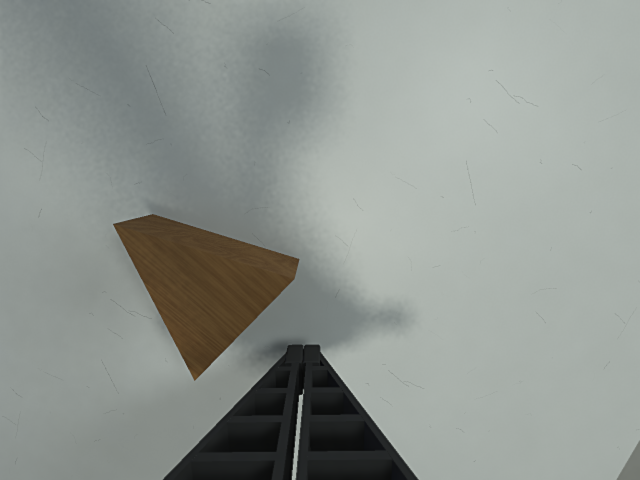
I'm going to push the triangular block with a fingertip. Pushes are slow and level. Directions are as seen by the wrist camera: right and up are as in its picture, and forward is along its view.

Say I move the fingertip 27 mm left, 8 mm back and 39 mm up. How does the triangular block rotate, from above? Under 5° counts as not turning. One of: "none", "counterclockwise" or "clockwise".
counterclockwise

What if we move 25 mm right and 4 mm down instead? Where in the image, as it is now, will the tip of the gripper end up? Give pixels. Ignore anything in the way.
[352, 368]
